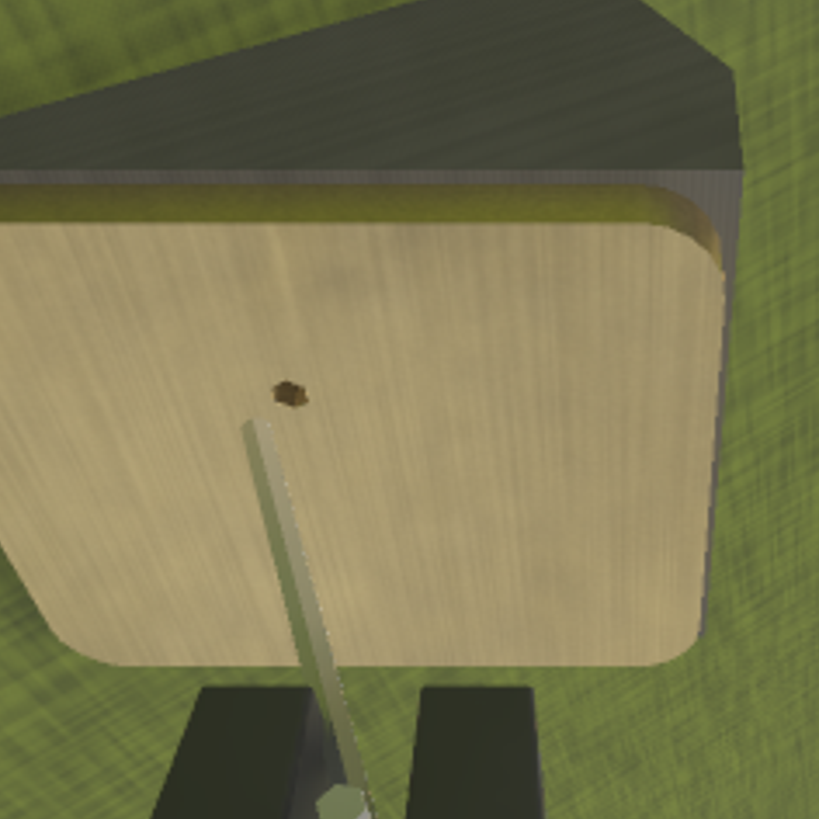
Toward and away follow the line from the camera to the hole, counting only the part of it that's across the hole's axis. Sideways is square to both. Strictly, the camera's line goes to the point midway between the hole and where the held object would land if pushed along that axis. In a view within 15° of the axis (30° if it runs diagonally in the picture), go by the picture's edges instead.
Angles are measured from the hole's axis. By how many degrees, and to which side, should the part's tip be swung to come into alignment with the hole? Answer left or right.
19 degrees, right

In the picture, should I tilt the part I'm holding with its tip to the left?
No

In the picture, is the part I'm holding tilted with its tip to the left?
Yes

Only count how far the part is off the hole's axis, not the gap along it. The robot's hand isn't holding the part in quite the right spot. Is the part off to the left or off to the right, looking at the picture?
It's off to the left.

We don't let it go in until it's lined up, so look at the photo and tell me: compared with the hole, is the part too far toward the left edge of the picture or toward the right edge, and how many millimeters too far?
Toward the left edge, 2.5 mm

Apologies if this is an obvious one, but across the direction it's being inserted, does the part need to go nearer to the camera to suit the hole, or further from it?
further
